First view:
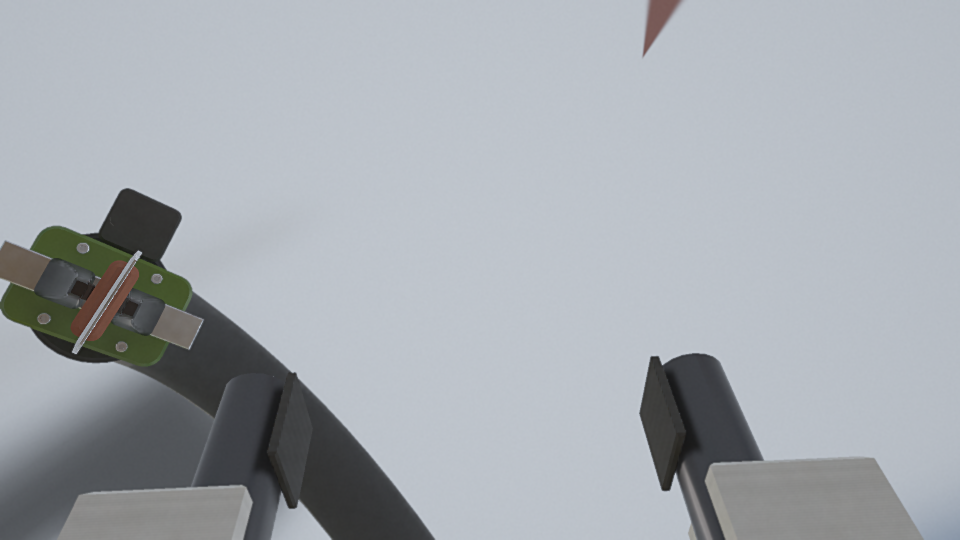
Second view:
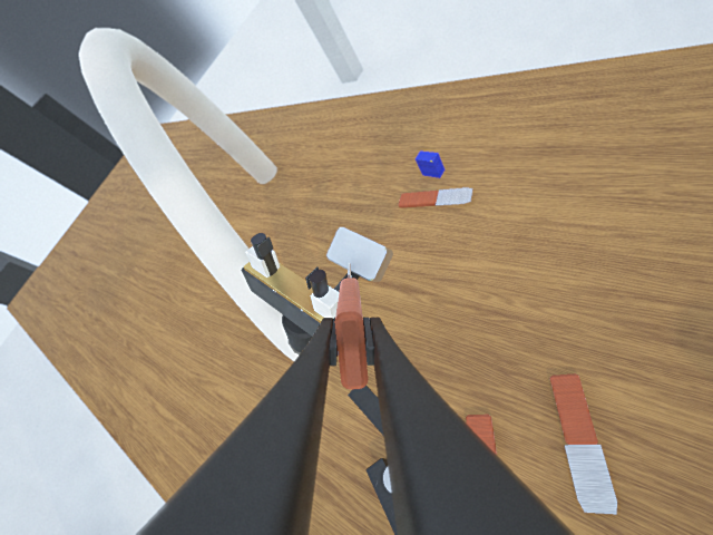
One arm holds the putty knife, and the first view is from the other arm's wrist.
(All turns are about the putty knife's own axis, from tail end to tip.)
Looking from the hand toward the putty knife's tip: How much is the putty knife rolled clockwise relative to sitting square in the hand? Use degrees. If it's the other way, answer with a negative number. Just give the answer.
-5
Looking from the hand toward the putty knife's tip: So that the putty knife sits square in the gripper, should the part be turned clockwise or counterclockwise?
Clockwise
